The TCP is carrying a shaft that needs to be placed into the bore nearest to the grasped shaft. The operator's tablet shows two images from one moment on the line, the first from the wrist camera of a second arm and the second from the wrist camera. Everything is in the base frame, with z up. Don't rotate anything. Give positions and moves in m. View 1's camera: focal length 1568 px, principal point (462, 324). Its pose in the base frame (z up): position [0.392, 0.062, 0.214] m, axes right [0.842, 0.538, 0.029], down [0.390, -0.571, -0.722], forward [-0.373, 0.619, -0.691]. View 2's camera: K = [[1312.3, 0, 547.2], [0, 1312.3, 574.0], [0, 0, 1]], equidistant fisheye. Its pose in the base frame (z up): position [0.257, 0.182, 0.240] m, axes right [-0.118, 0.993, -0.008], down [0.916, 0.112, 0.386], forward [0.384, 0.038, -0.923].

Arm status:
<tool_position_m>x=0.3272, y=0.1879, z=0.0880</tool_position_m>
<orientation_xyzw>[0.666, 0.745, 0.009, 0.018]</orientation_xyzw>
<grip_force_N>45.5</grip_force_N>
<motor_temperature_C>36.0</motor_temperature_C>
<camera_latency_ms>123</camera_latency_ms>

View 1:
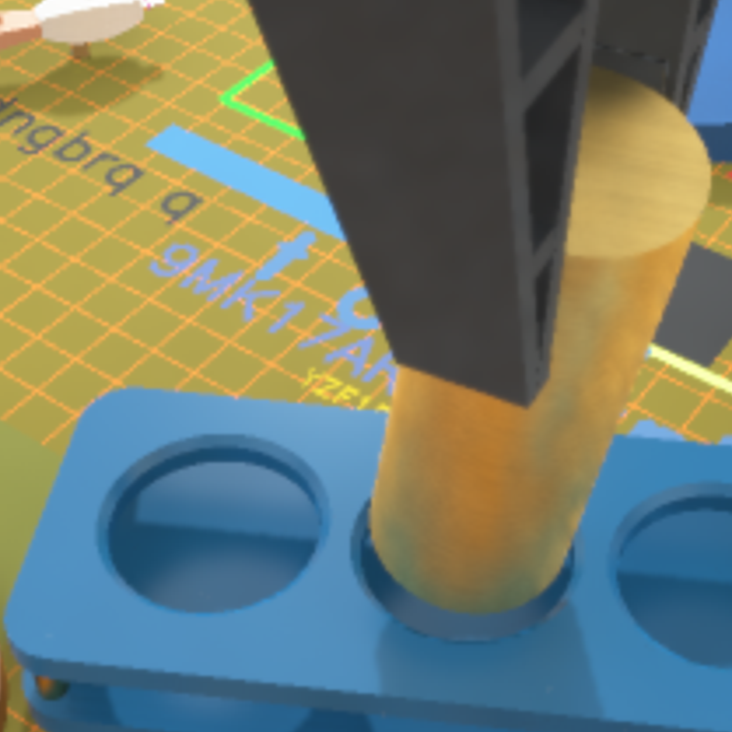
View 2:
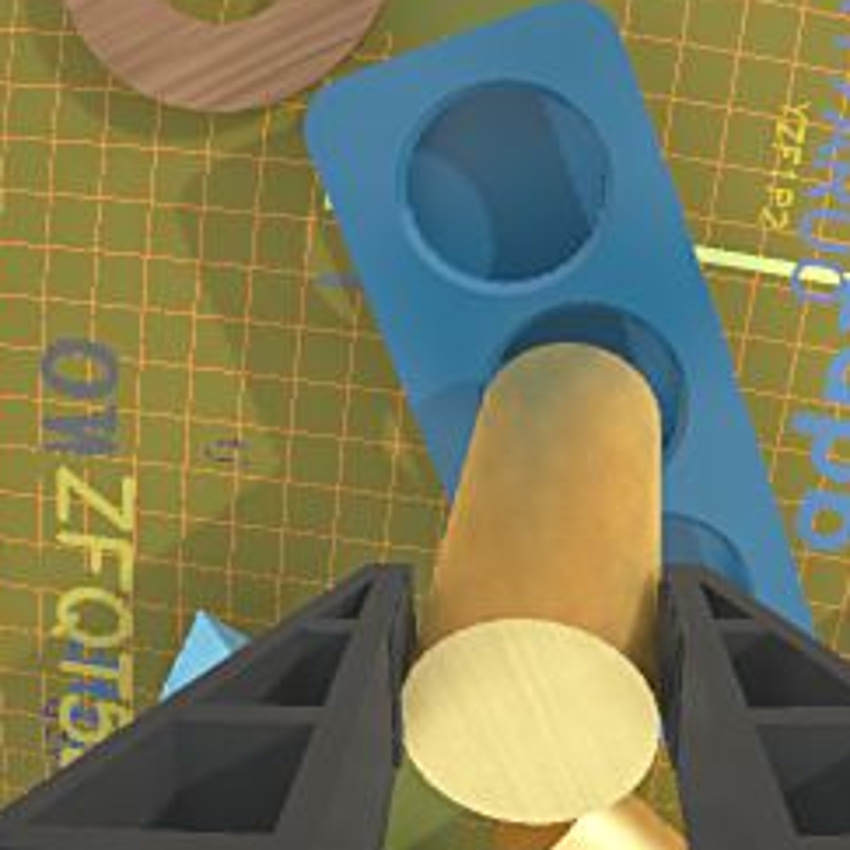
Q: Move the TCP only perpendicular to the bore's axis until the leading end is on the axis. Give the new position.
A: x=0.3256, y=0.1903, z=0.0880
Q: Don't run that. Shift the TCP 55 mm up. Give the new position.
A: x=0.3272, y=0.1879, z=0.1430
